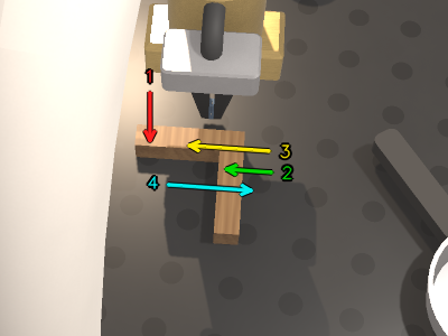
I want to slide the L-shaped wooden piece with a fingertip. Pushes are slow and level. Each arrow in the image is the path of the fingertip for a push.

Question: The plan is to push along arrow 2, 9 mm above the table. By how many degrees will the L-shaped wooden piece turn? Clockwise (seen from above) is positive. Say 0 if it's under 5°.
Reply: 0
